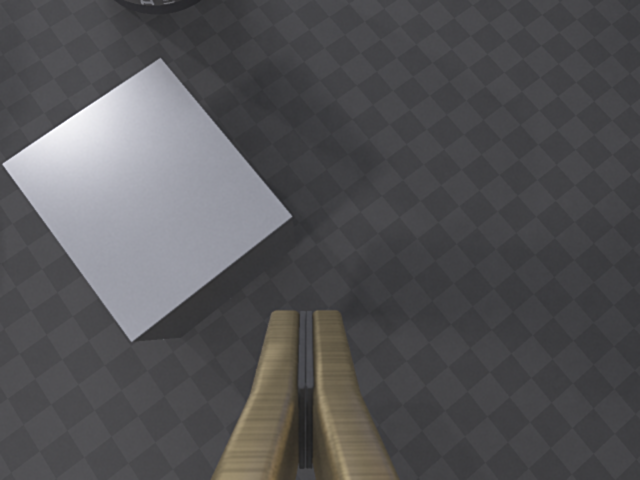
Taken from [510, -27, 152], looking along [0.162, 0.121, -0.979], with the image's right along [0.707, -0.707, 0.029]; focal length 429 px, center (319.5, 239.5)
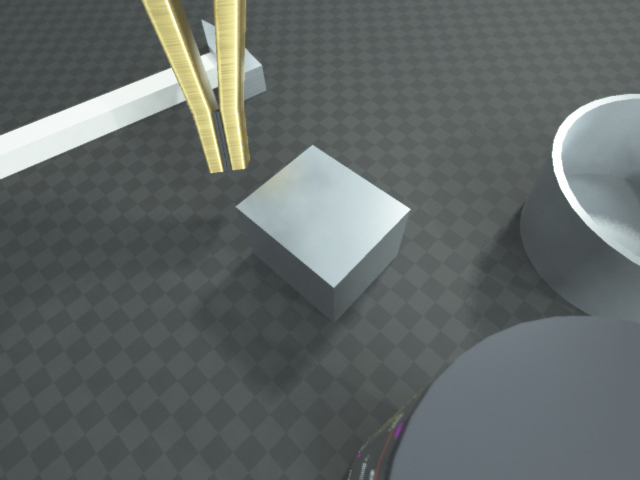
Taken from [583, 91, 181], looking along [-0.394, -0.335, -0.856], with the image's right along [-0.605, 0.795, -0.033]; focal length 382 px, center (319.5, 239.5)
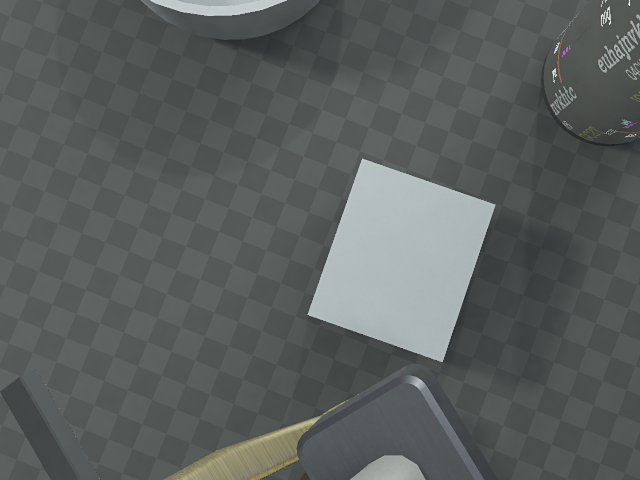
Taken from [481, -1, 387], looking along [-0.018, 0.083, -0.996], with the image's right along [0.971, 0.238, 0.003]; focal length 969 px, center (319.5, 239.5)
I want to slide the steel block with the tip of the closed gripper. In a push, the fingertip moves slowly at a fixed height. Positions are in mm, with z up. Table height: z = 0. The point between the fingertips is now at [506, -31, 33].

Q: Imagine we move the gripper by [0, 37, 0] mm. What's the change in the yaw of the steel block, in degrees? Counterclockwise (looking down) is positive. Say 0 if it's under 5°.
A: 0

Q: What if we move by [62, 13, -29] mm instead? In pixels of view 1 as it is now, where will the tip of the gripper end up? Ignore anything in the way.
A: [402, 191]
